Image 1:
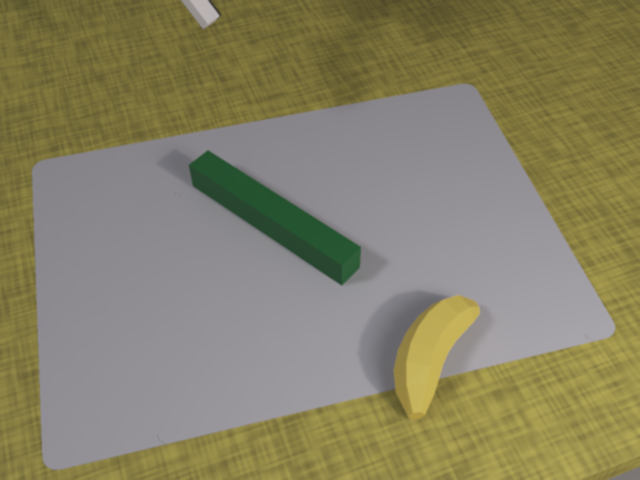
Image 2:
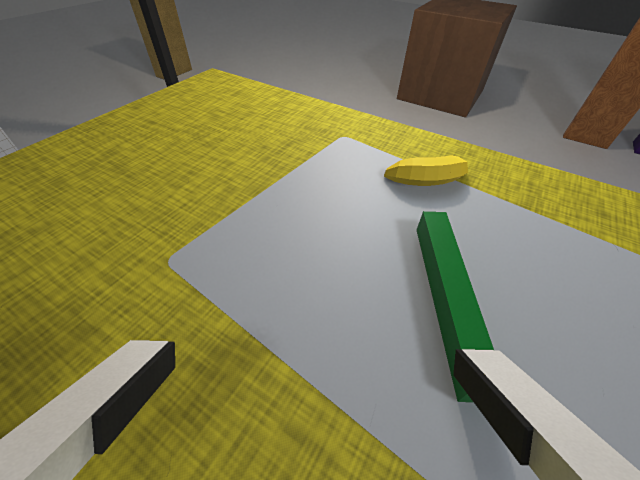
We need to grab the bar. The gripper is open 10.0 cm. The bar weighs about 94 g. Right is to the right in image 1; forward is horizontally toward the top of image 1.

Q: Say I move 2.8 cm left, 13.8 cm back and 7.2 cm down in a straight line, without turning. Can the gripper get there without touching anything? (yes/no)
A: yes
